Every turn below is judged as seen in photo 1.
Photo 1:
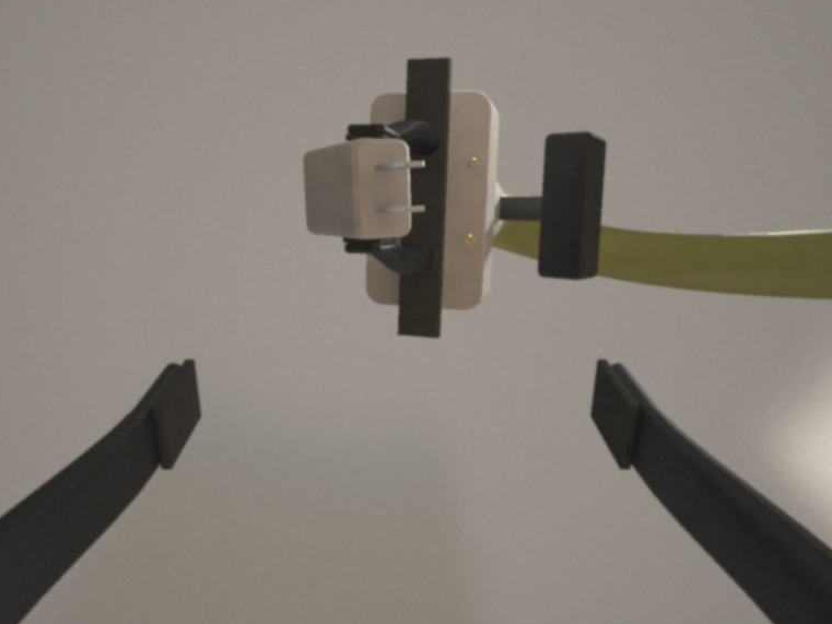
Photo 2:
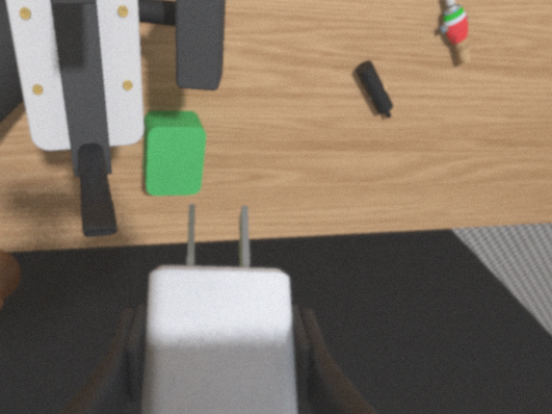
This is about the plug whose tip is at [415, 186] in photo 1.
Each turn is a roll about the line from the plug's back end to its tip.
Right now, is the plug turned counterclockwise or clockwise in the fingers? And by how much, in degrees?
Counterclockwise, 4°
